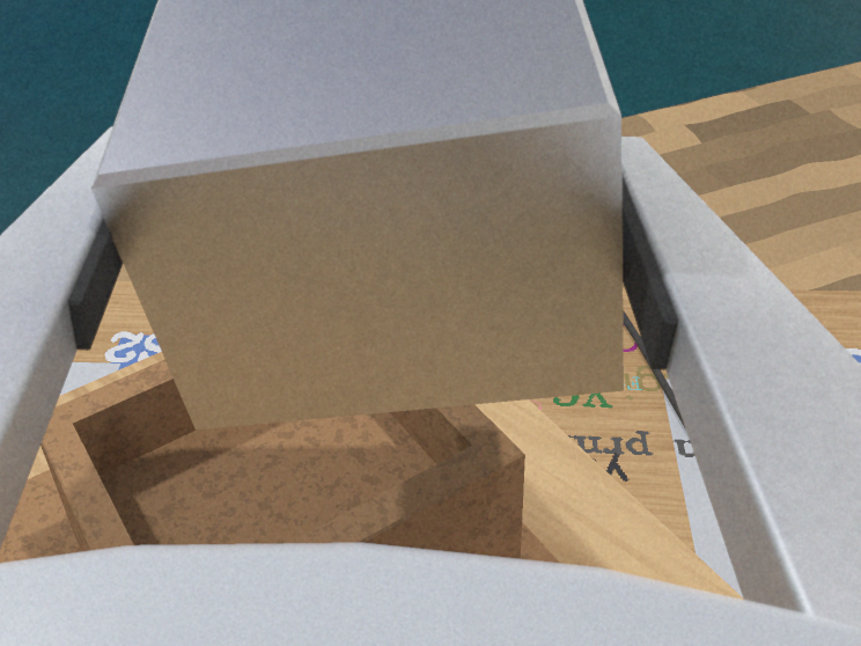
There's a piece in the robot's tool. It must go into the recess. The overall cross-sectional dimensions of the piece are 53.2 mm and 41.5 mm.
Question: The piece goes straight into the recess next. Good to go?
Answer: Not yet. Swing the piece's rear end 6° right and 3° away from the camera, pivoting on its leading end. Turn it 33° counterclockwise, as seen from its rear end. Move the piece 23.3 mm left and 13.0 mm away from the camera. Then push it straight in.

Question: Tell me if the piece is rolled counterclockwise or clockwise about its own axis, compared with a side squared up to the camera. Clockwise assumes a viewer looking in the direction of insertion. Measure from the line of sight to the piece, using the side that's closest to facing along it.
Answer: Clockwise
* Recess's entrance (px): (264, 433)
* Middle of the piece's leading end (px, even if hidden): (399, 299)
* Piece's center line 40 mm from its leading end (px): (349, 52)
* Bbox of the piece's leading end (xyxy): [206, 189, 613, 427]
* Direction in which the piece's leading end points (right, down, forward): [0.20, 0.75, 0.62]
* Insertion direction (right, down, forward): [0.10, 0.80, 0.59]
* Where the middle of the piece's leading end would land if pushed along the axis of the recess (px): (409, 476)
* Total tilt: 7°
